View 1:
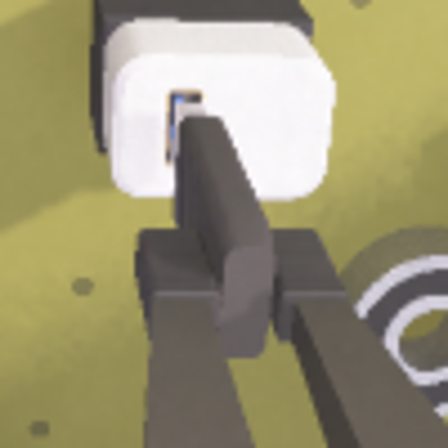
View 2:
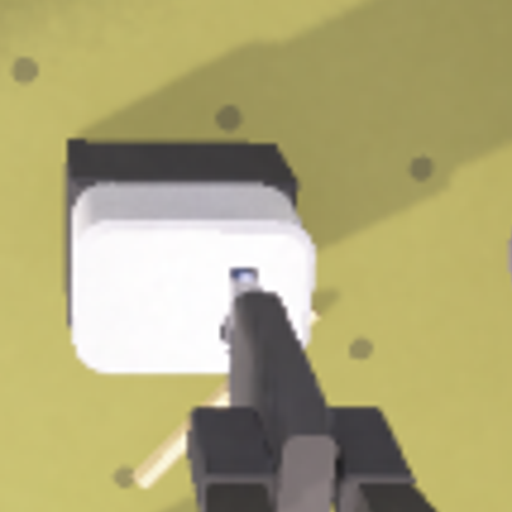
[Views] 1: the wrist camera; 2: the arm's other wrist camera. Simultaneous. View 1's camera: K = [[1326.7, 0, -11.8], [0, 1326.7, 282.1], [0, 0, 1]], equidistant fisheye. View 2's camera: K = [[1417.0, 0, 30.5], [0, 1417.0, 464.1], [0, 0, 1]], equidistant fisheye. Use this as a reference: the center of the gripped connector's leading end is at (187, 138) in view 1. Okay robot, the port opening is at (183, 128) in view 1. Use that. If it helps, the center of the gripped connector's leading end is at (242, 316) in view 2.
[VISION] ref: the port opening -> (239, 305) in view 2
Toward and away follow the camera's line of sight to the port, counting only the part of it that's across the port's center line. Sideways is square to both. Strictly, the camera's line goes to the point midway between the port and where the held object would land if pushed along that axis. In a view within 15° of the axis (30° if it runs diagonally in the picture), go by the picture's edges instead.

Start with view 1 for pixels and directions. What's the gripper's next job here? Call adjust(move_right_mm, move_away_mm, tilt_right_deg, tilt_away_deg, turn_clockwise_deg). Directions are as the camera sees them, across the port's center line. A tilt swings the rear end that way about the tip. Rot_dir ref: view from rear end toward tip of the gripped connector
adjust(0.0, 0.0, 0, 0, 0)

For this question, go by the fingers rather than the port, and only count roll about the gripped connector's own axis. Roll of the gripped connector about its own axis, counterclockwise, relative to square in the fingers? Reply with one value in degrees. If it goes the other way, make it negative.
0
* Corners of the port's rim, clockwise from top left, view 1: (170, 91), (201, 91), (196, 164), (165, 164)
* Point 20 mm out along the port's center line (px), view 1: (201, 178)
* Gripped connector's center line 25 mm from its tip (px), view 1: (211, 205)
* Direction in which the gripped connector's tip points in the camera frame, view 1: [0.00, -0.47, 0.88]
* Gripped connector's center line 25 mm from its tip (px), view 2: (268, 388)
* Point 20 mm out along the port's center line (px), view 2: (258, 359)
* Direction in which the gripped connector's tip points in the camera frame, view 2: [0.00, -0.47, 0.88]
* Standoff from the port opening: 4 mm
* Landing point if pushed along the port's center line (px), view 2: (239, 305)
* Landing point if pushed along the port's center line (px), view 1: (183, 128)
